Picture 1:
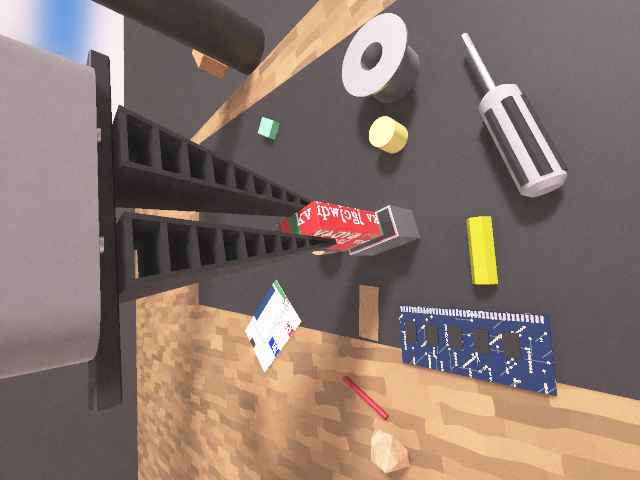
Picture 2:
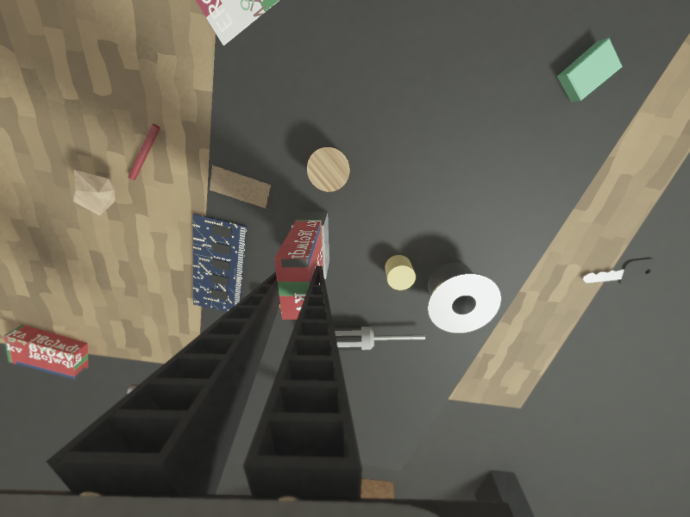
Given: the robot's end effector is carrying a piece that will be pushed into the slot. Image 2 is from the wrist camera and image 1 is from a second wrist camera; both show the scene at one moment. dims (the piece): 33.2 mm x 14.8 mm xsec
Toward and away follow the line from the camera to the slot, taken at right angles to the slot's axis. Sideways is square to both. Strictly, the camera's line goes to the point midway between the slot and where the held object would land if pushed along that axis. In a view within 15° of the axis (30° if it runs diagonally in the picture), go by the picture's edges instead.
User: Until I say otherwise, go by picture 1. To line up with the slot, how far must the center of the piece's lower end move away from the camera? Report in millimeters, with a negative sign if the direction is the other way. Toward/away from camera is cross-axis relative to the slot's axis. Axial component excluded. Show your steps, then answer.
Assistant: Picture 1: leading end at (359, 233), slot at (368, 231)
Picture 2: leading end at (310, 244), slot at (309, 253)
Let g be the gap along the axis, d the offset away from picture 1's camera, and s the offset downward in picture 1
s ≈ 1.5 mm
In picture 1 it looks 5.2 mm out along the axis: 0.58 g + 0.82 d - 0.01 s = 5.2
In picture 2 it looks -5.5 mm out along the axis: 0.44 g - 0.89 d - 0.06 s = -5.5
Solving: g = 0.2 mm, d = 6.2 mm
So: -6.2
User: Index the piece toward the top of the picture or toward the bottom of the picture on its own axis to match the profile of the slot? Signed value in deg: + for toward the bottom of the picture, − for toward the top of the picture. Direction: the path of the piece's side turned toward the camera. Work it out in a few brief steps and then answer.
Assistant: Across its leading end, its midline runs from (357, 222) to (362, 243)
Matched to the slot, that would run from (357, 222) to (362, 243)
So it's rolled about 0°
So: 0
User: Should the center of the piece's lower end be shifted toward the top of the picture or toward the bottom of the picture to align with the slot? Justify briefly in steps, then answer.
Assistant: Leading end at (359, 233), slot at (368, 231)
Gap along the axis ≈ 0.2 mm
Pushed straight in, it lands at (360, 233)
Its miss has a component of 2.3 px toward the bottom of the picture
Scale that way ≈ 1.54 px/mm
Offset = 2.3 / 1.54 = 1.5 mm
So: up
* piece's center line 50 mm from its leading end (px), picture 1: (303, 227)
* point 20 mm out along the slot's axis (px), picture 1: (348, 229)
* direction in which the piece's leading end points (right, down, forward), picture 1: [0.71, 0.04, 0.70]
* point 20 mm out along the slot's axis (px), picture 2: (304, 267)
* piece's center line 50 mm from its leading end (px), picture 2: (296, 285)
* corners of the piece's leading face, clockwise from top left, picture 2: (296, 219), (321, 219), (323, 267), (301, 267)
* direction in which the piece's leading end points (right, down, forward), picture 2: [0.01, -0.44, 0.90]
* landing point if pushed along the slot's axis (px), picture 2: (310, 244)
